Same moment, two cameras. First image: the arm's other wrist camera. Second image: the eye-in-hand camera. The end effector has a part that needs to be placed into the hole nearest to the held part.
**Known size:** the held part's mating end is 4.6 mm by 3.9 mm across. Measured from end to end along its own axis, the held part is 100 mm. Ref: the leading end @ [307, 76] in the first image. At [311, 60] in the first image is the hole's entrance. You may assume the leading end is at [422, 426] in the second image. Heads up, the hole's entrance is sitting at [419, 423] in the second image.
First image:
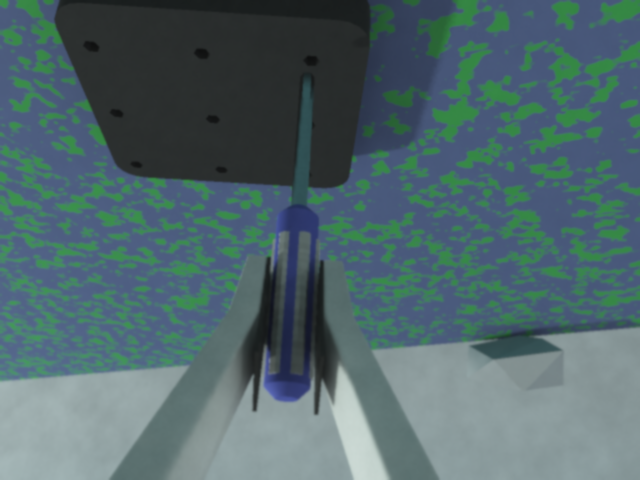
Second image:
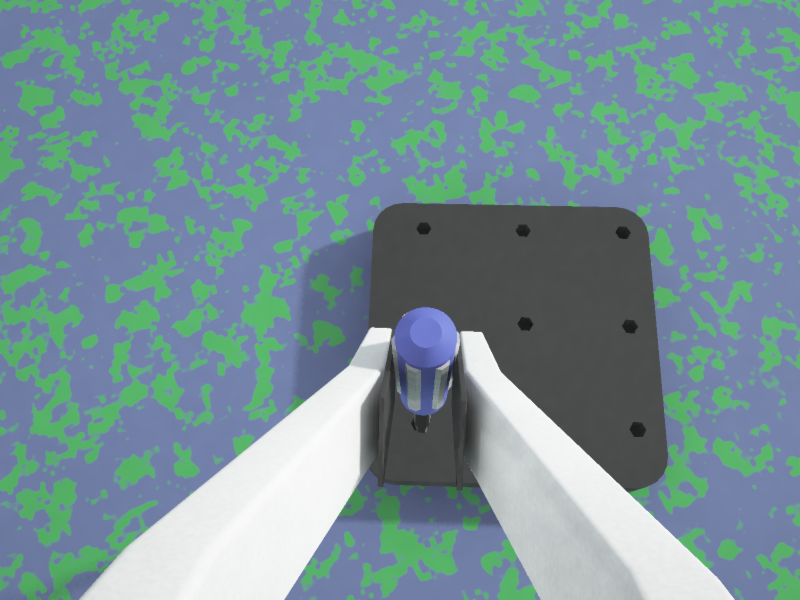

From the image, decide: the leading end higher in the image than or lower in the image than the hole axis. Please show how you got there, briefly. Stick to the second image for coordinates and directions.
Leading end at [422, 426], hole at [419, 423]
Gap along the axis ≈ 8.3 mm
Pushed straight in, it lands at [421, 430]
Its miss has a component of 7.6 px toward the bottom of the picture
Scale that way ≈ 3.11 px/mm
Offset = 7.6 / 3.11 = 2.4 mm
Answer: lower

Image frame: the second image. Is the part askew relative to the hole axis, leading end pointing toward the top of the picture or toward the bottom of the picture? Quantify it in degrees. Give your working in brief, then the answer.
Leading end at [422, 426]
50 mm back along its center line: [423, 392]
If it were straight, that would be at [423, 392]
The difference has a component of 0.0 px toward the bottom of the picture
At about 3.99 px/mm, that's 0.0 / 3.99 = 0.0 mm
Its back end leans asin(0.0 / 50) = 0° that way
Answer: 0 degrees

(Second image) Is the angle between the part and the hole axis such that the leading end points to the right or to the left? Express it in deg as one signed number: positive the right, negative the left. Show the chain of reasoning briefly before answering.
Leading end at [422, 426]
50 mm back along its center line: [423, 392]
If it were straight, that would be at [423, 392]
The difference has a component of 0.0 px to the right
At about 4.06 px/mm, that's 0.0 / 4.06 = 0.0 mm
Its back end leans asin(0.0 / 50) = 0° that way
Answer: 0
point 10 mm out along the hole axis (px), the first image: [310, 85]
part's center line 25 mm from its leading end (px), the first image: [303, 143]
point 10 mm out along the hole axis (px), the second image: [419, 417]
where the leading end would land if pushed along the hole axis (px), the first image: [308, 55]

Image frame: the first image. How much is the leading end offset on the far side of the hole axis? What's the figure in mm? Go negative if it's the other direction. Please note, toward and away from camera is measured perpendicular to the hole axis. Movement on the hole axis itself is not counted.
-2.4

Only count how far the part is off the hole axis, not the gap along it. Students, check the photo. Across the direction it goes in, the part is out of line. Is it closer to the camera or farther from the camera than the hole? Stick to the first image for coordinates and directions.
Closer
